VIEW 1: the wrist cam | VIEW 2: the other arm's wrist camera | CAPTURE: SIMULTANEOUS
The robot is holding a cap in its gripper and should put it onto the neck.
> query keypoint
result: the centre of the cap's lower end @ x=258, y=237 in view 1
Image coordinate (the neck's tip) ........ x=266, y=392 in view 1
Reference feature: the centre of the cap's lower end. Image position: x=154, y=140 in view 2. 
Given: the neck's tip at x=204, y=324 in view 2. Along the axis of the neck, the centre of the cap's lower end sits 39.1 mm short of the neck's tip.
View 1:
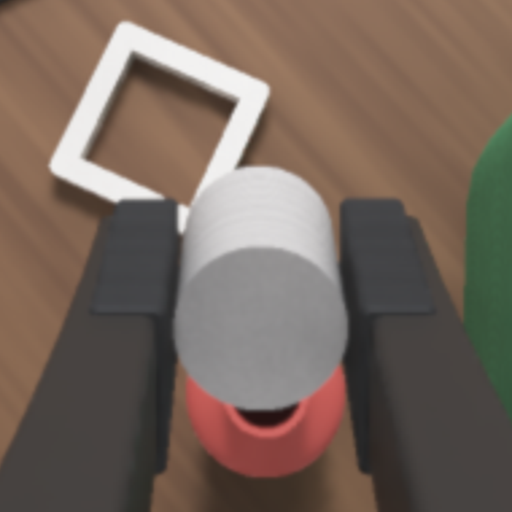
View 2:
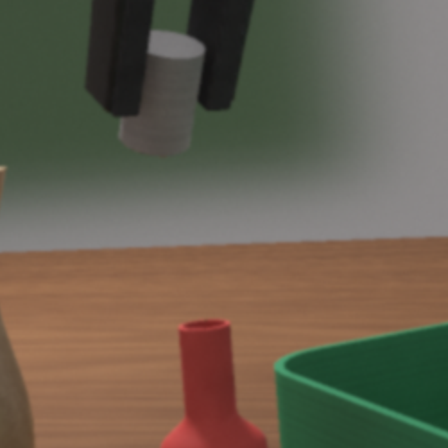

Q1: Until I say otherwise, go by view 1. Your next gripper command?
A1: Tilt the cap's top 26° toward the top of the picture, pivoting on its bottom. Move the cap 0.09 cm to the right and 1.54 cm toward the bottom of the picture. Then push it straight on.
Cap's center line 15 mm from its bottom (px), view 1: x=259, y=293
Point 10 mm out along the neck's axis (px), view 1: x=266, y=392
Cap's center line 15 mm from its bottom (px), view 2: x=163, y=78
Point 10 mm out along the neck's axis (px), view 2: x=200, y=277
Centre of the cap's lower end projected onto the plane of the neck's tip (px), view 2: x=168, y=316
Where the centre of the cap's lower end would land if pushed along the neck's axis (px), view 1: x=258, y=268
